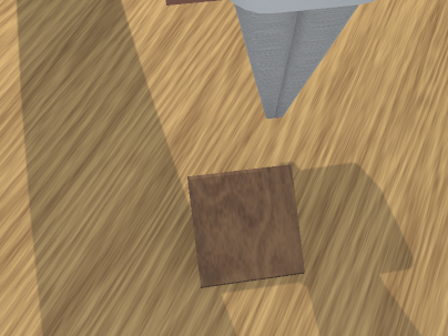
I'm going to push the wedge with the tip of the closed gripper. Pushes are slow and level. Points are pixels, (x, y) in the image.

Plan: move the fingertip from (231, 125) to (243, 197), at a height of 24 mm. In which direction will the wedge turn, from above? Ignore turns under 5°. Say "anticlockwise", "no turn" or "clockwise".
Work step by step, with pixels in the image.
In the image, it goes mostly down.
The center of mass is at (243, 216). Projected to the push's height, it's at (245, 206).
The push's line passes through the center of mass.
Pushing down, through the center of mass, slides it with almost no turn.
Answer: no turn
